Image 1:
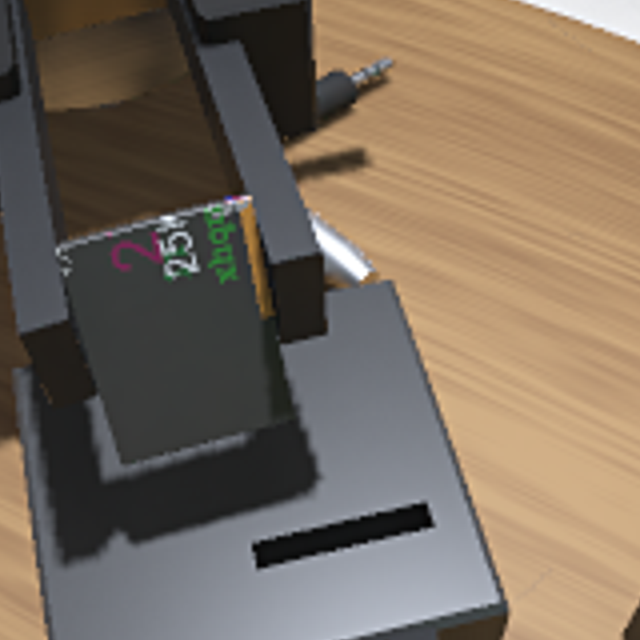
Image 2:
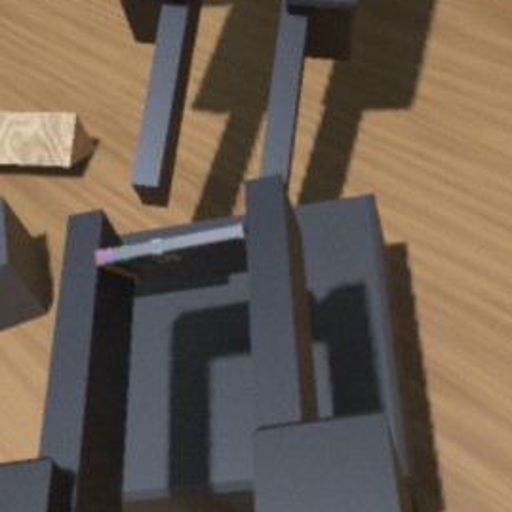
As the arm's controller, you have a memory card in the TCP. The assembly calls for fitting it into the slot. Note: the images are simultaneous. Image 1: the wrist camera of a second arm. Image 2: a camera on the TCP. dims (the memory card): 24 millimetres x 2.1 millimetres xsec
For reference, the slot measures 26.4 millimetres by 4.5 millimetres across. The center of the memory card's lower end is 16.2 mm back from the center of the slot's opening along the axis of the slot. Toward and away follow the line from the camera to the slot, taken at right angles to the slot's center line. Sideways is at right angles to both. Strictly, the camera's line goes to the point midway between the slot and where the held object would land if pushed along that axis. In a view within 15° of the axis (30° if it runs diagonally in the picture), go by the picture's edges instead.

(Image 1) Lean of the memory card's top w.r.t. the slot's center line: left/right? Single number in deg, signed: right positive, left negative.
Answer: -3
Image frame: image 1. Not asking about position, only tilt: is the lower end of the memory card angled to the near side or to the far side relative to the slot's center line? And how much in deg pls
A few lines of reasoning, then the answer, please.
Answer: Lower end at [207, 439]
30 mm back along its center line: [155, 234]
If it were straight, that would be at [171, 297]
The difference has a component of 83.6 px to the far side
At about 6.16 px/mm, that's 83.6 / 6.16 = 13.6 mm
Its top leans asin(13.6 / 30) = 27° that way, so its lower end points to the near side
=> 27° to the near side
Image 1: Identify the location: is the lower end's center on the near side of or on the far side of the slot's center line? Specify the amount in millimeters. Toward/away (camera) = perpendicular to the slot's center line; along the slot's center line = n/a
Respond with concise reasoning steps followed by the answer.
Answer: Image 1: lower end at [207, 439], slot at [343, 534]
Image 2: lower end at [218, 271], slot at [170, 284]
Let g be the gap along the axis, d the offset away from image 1's camera, and s the offset to the right in image 1
s ≈ -16.4 mm
In image 1 it looks 14.1 mm out along the axis: 0.46 g + 0.88 d + 0.1 s = 14.1
In image 2 it looks -2.5 mm out along the axis: 0.63 g - 0.66 d + 0.4 s = -2.5
Solving: g = 16.3 mm, d = 9.4 mm
=> 9.4 mm to the far side
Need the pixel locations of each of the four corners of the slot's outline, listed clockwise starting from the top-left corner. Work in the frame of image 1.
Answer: [250, 543], [426, 501], [435, 527], [257, 570]
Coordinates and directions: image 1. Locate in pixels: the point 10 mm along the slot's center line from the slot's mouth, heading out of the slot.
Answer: [340, 501]
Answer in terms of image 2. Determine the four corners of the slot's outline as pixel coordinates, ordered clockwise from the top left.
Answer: [113, 284], [229, 267], [229, 284], [111, 301]
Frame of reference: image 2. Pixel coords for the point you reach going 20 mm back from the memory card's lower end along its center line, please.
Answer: [189, 255]
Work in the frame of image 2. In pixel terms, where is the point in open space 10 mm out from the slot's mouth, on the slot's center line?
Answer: [155, 257]
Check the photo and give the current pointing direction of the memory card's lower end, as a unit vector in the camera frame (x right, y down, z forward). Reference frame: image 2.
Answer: [0.23, 0.19, 0.95]
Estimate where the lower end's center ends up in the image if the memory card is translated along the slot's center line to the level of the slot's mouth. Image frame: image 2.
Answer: [240, 316]
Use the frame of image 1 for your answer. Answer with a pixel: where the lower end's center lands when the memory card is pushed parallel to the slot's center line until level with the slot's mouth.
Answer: [223, 498]
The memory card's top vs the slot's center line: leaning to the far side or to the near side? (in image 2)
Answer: Near side
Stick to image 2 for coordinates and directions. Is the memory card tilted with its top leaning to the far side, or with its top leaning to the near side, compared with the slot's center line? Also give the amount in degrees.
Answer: 25° to the near side
